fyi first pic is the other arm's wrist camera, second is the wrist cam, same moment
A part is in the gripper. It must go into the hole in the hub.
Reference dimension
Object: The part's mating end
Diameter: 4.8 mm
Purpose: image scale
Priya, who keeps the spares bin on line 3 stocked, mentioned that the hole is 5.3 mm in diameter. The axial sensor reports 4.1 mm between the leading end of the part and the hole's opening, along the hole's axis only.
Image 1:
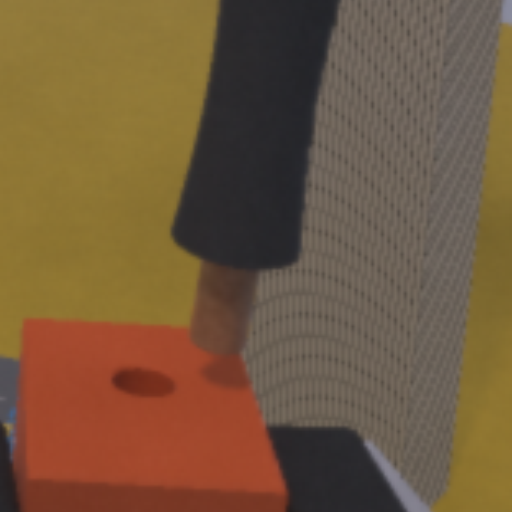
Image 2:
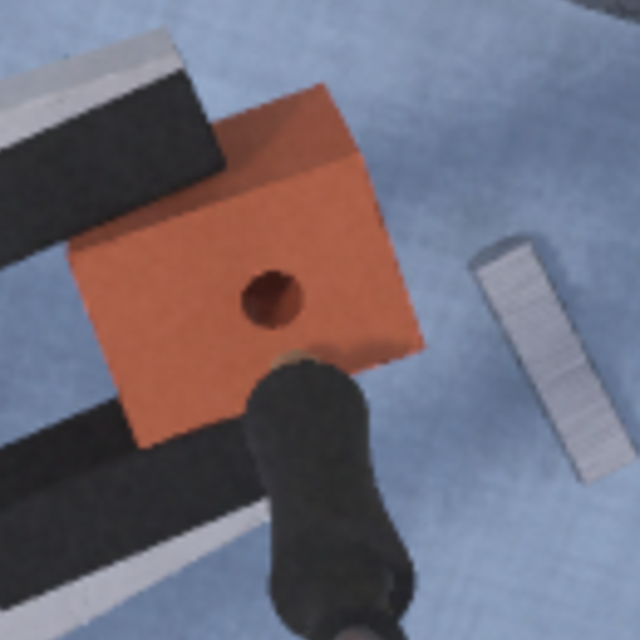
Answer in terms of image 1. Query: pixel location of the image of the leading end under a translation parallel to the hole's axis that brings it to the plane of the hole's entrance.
[212, 385]
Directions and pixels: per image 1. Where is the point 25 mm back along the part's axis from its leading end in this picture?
[269, 52]
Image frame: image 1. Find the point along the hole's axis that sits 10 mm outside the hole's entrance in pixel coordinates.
[154, 270]
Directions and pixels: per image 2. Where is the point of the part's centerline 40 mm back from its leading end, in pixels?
[346, 603]
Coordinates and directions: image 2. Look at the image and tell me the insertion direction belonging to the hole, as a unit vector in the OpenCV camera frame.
[-0.03, -0.30, 0.95]
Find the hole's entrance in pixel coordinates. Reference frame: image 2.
[273, 300]
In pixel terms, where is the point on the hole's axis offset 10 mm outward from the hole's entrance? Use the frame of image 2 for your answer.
[284, 338]
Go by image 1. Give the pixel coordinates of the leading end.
[217, 341]
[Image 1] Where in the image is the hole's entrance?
[144, 380]
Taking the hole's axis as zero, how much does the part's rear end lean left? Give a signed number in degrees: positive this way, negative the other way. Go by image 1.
-3
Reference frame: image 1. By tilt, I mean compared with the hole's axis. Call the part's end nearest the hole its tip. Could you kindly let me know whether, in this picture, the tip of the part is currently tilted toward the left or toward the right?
The tip is tilted toward the left.
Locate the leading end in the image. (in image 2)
[296, 374]
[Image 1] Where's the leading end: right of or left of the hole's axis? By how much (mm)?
Right, 5.6 mm
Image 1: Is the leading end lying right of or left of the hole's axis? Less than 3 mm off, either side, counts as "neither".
Right
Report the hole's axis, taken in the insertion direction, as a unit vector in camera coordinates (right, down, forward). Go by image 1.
[-0.04, 0.95, 0.32]
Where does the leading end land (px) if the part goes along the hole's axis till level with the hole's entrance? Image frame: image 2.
[291, 358]
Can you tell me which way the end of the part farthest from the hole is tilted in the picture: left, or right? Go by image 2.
Left
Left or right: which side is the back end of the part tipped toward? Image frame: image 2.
Left
